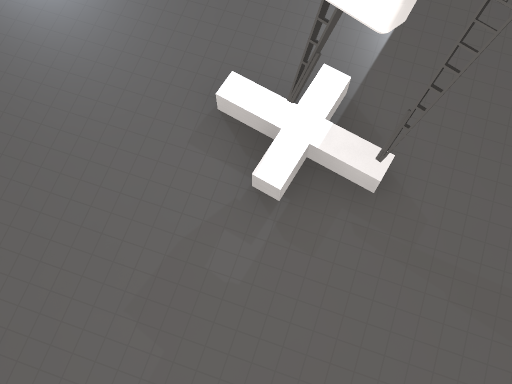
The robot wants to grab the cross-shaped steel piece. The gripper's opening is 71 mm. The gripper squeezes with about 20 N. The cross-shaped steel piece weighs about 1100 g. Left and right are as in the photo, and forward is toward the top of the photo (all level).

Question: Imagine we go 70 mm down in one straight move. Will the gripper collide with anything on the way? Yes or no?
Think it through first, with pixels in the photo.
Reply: Path of the gripper's tip: (333, 130) to (322, 168)
Height above the table: 47 mm to -24 mm
After 21 mm, a finger hits the cross-shaped steel piece at (373, 170).
Answer: Yes
